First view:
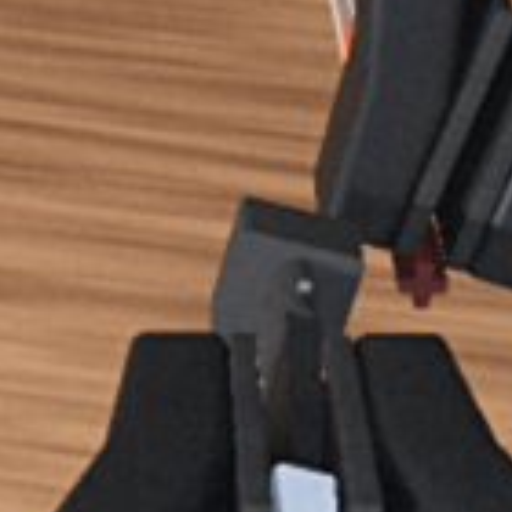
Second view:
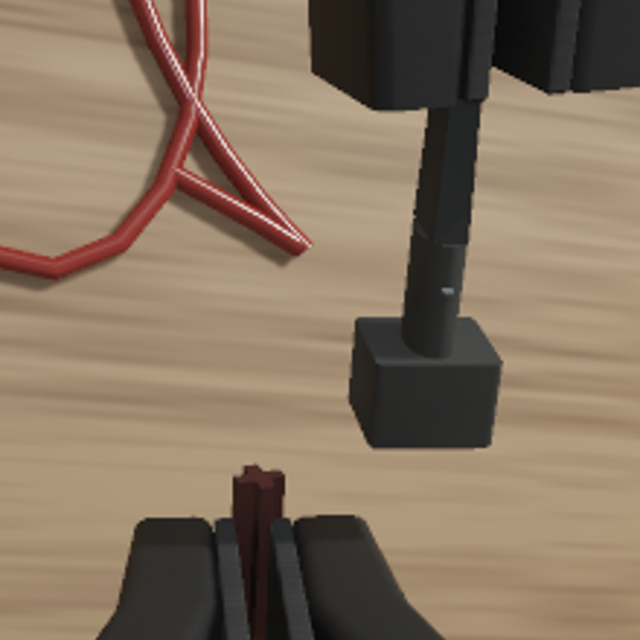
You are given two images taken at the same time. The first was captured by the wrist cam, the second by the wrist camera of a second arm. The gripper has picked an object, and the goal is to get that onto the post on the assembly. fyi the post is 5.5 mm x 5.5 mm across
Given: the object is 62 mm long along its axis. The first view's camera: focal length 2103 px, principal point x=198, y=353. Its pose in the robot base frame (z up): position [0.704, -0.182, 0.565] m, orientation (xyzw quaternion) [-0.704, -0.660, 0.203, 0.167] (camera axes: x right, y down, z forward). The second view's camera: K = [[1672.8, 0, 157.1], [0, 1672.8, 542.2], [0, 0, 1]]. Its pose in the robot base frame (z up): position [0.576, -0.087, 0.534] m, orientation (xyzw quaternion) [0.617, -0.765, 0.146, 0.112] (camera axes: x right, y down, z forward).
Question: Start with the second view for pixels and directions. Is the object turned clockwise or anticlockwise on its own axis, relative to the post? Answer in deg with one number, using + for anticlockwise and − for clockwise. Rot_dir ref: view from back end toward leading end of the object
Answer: -14
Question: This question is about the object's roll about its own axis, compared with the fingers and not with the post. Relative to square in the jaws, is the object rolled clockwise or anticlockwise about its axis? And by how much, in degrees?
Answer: Clockwise, 14°
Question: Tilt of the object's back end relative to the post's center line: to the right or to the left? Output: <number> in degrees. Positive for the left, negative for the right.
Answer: -1
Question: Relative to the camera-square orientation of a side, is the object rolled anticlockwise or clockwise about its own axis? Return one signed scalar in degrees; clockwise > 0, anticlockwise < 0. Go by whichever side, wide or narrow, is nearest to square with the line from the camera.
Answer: -15
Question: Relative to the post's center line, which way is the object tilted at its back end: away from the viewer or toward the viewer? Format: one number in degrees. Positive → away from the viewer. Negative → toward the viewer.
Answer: 1
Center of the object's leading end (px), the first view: x=285, y=263
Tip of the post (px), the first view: x=423, y=286
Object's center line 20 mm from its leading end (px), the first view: x=289, y=348
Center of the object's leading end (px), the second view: x=417, y=423
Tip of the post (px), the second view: x=259, y=476
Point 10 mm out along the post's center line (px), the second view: x=263, y=392
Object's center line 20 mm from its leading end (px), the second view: x=438, y=244
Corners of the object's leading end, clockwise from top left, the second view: x=346, y=398, x=462, y=397, x=492, y=449, x=368, y=451
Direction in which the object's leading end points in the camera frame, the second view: [-0.03, 0.87, 0.49]
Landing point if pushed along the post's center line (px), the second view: x=411, y=478
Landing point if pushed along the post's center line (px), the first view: x=282, y=237
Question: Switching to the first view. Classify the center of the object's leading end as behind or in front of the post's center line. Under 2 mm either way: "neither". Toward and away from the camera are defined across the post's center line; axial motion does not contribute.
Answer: In front
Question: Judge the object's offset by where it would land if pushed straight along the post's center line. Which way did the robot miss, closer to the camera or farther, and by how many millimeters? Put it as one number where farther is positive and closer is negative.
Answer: -9 mm
